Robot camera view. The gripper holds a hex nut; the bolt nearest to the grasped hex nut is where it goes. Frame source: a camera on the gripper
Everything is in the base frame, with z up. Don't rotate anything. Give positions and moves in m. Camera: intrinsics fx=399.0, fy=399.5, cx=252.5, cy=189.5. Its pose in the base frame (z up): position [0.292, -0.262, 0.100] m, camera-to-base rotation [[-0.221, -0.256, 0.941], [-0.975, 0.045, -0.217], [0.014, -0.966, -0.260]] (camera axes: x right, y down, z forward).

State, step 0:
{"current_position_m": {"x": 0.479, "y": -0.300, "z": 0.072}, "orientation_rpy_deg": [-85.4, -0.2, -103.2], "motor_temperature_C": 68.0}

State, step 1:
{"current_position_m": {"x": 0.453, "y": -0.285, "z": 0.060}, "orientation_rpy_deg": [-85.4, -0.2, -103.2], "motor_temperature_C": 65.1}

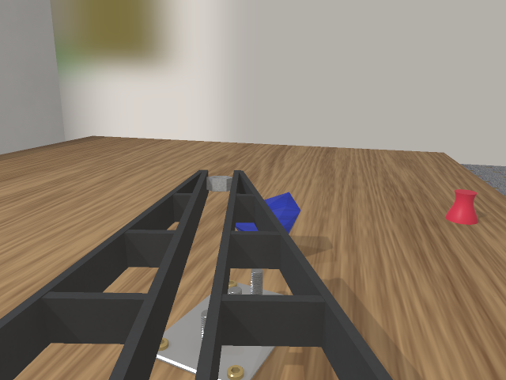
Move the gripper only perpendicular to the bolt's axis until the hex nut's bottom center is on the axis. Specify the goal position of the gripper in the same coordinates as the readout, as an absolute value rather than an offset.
{"x": 0.451, "y": -0.291, "z": 0.060}
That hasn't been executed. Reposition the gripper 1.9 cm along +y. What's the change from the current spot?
{"x": 0.000, "y": 0.019, "z": 0.000}
